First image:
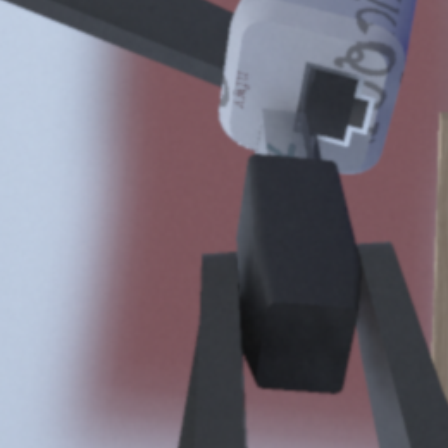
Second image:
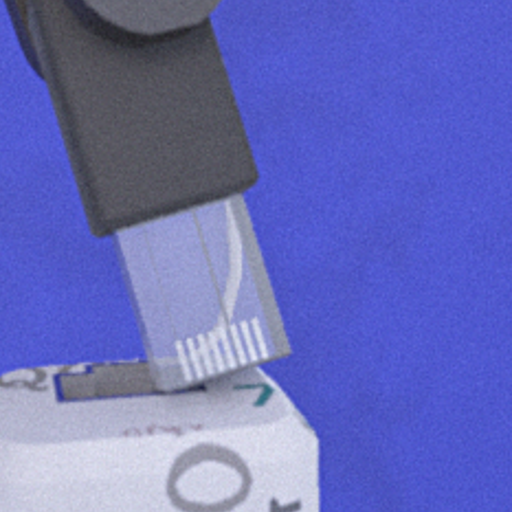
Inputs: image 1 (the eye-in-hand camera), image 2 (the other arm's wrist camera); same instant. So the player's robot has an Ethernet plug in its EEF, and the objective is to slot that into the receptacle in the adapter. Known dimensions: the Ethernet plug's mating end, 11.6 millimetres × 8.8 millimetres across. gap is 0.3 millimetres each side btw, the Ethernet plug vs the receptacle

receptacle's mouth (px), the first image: [327, 105]
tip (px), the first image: [278, 143]
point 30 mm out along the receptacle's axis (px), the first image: [284, 258]
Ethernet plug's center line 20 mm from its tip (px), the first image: [289, 223]
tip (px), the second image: [222, 373]
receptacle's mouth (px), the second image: [127, 382]
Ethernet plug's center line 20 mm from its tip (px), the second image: [157, 160]
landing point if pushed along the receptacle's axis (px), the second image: [223, 396]
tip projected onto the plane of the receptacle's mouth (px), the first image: [281, 134]
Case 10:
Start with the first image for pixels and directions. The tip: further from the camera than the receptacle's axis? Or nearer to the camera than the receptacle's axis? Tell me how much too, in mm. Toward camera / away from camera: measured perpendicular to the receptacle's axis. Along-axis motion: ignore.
8.4 mm further
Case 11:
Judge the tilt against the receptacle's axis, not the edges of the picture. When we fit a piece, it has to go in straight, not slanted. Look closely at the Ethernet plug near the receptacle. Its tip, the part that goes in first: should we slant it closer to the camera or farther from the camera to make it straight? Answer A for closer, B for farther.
A
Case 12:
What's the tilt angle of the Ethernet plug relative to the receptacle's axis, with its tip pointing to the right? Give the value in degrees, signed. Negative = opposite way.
-14.0
